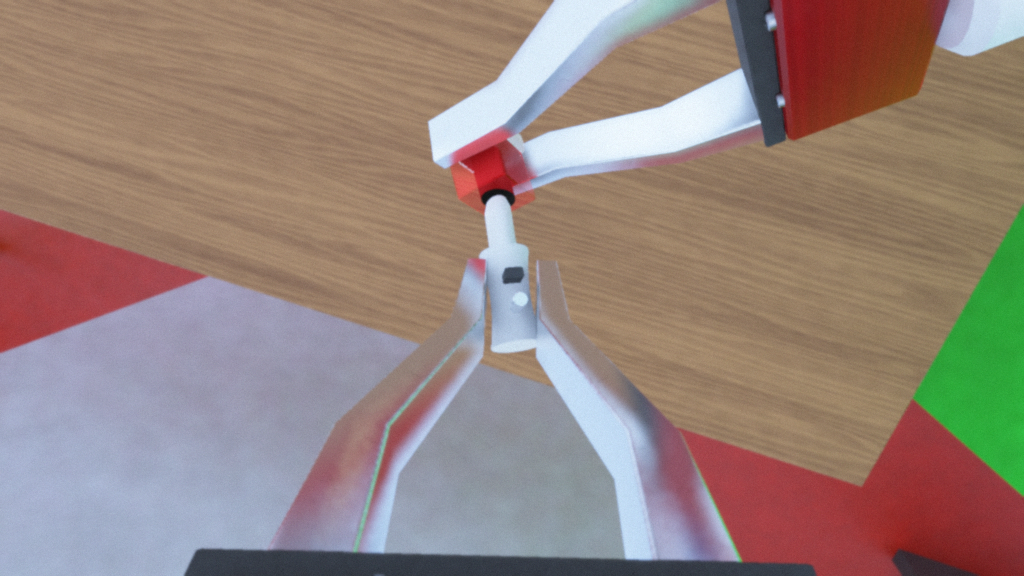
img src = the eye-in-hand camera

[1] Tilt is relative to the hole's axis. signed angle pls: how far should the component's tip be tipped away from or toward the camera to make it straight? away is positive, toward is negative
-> +2°

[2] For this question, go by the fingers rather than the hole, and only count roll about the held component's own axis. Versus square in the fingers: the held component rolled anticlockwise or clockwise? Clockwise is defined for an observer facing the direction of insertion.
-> Clockwise

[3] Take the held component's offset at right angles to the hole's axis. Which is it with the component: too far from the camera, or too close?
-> Too close to the camera, 1 mm.

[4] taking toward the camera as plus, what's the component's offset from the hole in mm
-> +1 mm

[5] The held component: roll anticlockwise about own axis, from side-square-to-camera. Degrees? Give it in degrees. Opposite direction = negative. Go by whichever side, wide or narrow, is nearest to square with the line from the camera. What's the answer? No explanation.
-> -12

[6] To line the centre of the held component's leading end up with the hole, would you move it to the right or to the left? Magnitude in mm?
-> 1 mm right

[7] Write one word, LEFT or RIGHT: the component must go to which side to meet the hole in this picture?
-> RIGHT

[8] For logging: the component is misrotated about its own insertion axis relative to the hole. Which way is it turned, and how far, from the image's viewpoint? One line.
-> clockwise 37 degrees

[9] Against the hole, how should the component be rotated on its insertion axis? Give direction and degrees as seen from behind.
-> Anticlockwise 37°

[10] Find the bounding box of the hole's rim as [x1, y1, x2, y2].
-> [480, 188, 515, 209]

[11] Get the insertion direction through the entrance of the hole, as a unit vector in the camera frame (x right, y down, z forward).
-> [-0.25, -0.91, 0.34]

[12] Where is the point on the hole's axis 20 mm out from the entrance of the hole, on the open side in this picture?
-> (516, 260)

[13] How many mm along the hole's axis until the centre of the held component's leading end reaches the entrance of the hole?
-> 2 mm

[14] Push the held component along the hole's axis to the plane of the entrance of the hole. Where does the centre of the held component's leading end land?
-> (494, 197)

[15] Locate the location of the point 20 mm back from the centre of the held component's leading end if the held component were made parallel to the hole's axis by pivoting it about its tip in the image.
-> (514, 265)
